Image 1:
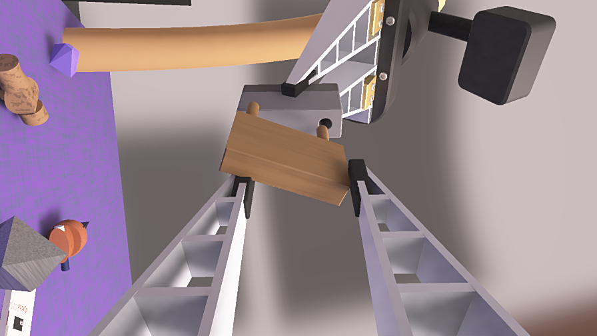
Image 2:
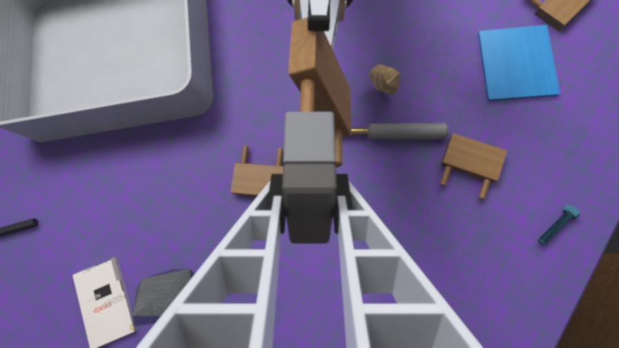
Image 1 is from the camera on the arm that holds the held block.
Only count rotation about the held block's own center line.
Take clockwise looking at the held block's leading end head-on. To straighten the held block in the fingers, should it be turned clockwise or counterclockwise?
Clockwise
